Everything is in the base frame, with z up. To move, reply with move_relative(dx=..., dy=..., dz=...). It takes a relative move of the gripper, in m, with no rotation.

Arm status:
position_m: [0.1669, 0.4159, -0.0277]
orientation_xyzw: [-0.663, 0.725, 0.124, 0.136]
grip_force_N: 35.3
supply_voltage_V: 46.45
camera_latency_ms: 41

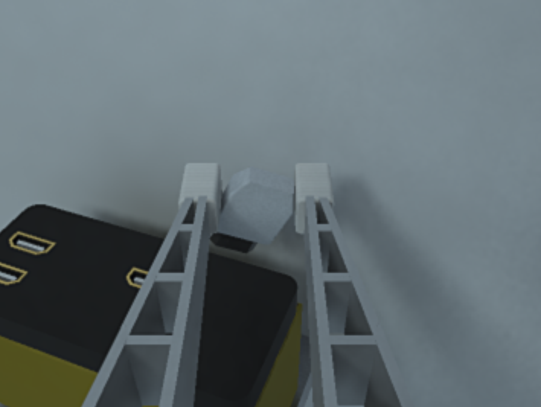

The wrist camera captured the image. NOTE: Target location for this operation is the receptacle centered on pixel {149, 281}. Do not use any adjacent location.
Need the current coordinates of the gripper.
[0.1669, 0.4159, -0.0277]
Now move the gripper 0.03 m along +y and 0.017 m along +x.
move_relative(dx=0.0170, dy=0.0300, dz=0.0000)
